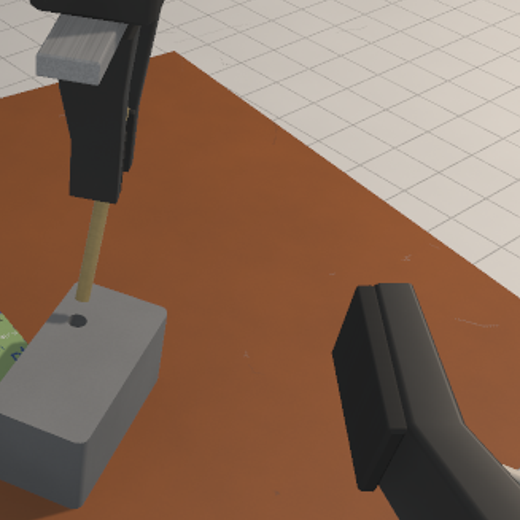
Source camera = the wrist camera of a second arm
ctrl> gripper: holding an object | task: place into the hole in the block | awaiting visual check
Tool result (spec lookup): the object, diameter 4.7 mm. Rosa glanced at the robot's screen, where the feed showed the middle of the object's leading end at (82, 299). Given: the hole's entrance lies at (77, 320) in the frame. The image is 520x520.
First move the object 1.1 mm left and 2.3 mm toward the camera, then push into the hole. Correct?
Not yet. Tilt the object's back end 6.8° left and 17.5° toward the camera, pivoting on its tip. Then make that move, and push it straight in.
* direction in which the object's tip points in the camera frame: [-0.17, 0.90, 0.41]
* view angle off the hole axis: 48.3°
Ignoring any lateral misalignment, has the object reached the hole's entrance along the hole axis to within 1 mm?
no
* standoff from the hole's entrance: 7.3 mm
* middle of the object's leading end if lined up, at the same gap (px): (78, 303)
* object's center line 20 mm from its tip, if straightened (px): (85, 249)
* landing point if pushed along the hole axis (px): (80, 316)
